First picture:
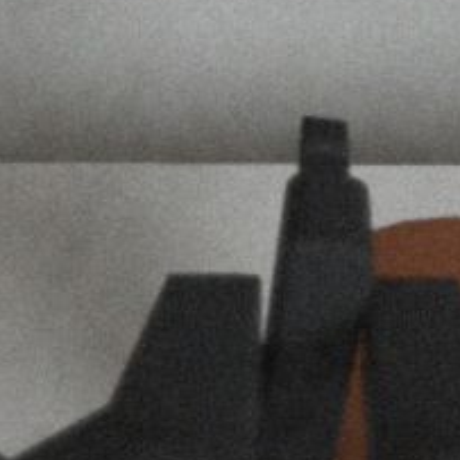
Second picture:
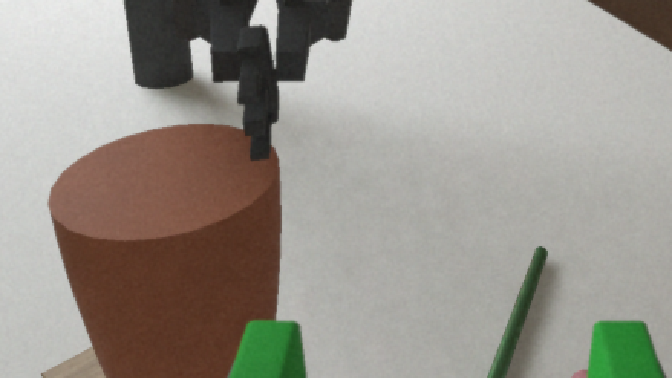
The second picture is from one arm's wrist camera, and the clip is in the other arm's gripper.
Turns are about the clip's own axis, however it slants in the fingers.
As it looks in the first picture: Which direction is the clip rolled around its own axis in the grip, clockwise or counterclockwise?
clockwise
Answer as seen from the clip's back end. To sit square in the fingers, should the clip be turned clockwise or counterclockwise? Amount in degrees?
counterclockwise, 7 deg
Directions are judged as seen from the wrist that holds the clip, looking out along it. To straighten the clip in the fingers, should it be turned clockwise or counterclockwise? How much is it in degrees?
counterclockwise, 7 deg
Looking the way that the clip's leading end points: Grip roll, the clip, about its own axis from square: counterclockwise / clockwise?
clockwise
